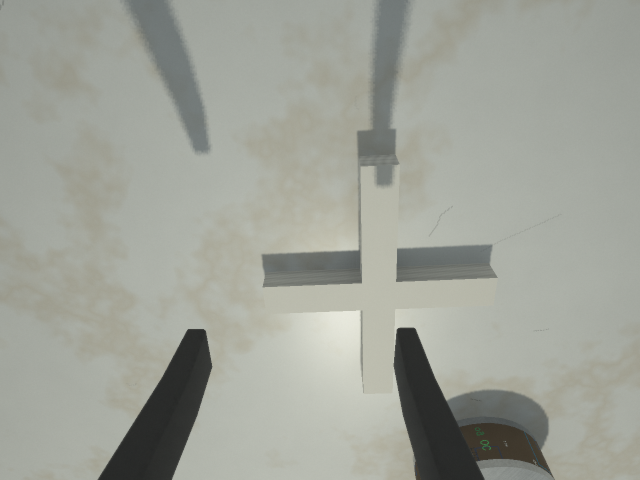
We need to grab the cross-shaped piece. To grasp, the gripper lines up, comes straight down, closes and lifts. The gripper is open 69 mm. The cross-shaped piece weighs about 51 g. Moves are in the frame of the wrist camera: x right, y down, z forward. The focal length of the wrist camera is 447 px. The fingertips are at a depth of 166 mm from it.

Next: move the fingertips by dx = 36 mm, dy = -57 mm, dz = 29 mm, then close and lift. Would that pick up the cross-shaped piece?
No
